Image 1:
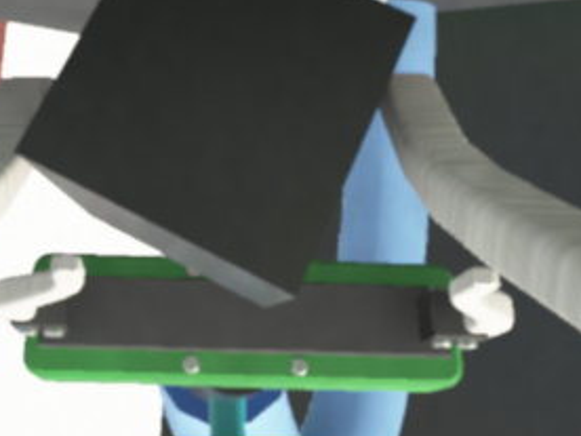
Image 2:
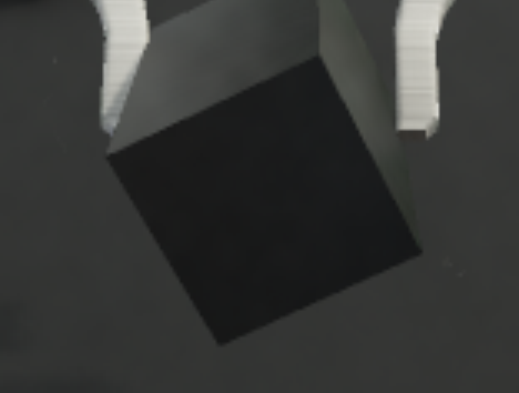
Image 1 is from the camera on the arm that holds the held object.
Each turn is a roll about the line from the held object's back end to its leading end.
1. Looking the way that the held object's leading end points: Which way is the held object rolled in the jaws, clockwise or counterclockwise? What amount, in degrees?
Clockwise, 27 degrees
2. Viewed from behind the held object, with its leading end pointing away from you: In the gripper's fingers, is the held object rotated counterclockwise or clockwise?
Clockwise
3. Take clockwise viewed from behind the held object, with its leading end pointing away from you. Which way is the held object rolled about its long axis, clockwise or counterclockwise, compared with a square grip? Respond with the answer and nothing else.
Clockwise
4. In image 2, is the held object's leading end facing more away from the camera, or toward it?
Toward
